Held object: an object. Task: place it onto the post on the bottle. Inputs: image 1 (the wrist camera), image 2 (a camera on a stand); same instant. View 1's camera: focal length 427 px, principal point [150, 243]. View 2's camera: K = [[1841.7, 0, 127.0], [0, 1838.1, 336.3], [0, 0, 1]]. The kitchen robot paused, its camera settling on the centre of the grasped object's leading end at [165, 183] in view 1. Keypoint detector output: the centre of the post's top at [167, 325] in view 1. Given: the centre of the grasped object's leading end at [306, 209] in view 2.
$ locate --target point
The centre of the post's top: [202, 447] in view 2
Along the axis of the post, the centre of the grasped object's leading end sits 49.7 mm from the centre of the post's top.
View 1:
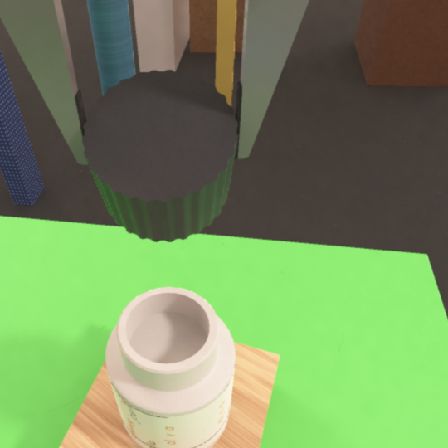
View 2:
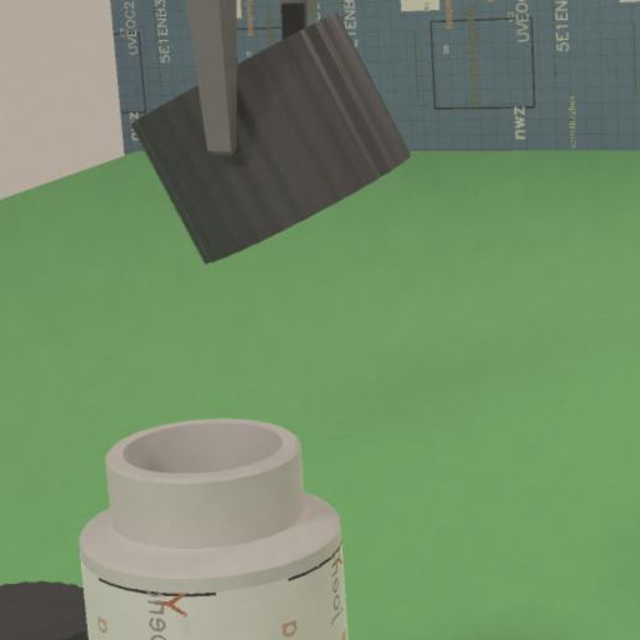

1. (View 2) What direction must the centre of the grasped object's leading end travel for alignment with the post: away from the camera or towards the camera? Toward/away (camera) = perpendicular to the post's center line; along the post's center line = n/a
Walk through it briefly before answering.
View 2: leading end at [306, 209], post at [202, 447]
View 1: leading end at [165, 183], post at [167, 325]
Let g be the gap along the axis, d the offset away from view 2's camera, and s the offset to the right in view 2
s ≈ 24.2 mm
In view 2 it looks 44.2 mm out along the axis: 0.95 g + 0.31 d - 0.01 s = 44.2
In view 1 it looks 4.0 mm across the axis (right is positive): -0.98 d - 0.21 s = 4.0
Solving: g = 49.8 mm, d = -9.3 mm
Answer: away
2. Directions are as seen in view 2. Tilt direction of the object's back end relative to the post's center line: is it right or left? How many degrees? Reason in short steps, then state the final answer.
Leading end at [306, 209]
20 mm back along its center line: [258, 117]
If it were straight, that would be at [299, 106]
The difference has a component of 41.6 px left
At about 5.24 px/mm, that's 41.6 / 5.24 = 7.9 mm
Its back end leans asin(7.9 / 20) = 23° that way, so its leading end points right
Answer: left, 23 degrees
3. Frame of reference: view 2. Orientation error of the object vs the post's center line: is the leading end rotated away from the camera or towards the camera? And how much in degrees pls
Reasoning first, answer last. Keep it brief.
If it were straight, the object would be seen about 79° from end-on
It's seen about 86° from end-on
Its back end leans 86 - 79 = 7° away from the camera, so its leading end points towards the camera
Answer: towards, 7 degrees
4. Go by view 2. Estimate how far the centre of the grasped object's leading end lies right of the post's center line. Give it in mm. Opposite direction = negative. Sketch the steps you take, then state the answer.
Leading end at [306, 209], post at [202, 447]
Gap along the axis ≈ 49.7 mm
Pushed straight on, it lands at [322, 453]
Its miss has a component of 119.7 px right
Scale that way ≈ 4.94 px/mm
Offset = 119.7 / 4.94 = 24.2 mm
Answer: +24.2
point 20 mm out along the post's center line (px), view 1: [164, 293]
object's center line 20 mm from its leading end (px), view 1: [161, 152]
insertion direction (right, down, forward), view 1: [0.08, 0.71, 0.70]
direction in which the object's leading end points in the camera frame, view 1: [0.09, 0.35, 0.93]
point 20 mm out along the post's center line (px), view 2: [194, 353]
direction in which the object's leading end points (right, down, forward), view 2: [0.47, 0.88, 0.08]
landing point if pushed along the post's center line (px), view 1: [171, 275]
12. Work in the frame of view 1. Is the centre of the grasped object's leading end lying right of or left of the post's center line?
right
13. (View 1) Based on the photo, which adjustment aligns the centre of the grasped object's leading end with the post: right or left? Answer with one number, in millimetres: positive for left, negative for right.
+3.5
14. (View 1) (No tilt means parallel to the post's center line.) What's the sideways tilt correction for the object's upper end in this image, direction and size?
Right, 2°
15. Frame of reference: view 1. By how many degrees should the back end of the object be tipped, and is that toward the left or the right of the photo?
2°, toward the right.
